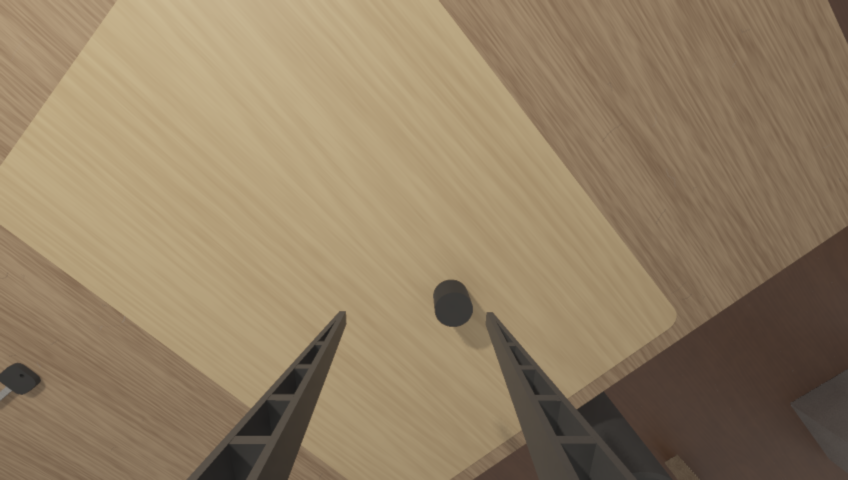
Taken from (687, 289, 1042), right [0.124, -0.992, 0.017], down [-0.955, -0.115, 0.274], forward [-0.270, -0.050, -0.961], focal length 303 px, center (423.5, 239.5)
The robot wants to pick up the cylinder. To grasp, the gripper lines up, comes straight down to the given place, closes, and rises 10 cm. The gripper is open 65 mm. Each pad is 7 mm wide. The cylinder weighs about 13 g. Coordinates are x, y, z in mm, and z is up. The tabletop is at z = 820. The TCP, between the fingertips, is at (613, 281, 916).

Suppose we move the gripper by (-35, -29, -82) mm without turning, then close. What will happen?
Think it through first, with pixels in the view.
Open fingertips: (406, 305) and (491, 306)
Their height above the table: 14 mm
Way in: clear.
The fingers overlap it by 9 mm from their tips.
Width at the pads: 27 mm
Once gripped, the pads press on it head-on.
Weight: about 13 g
Center of mass: (452, 302), 2 mm horizontally from the middle of where it's gripped
The pads can hold that.
Answer: It's held firmly, and lifts cleanly.
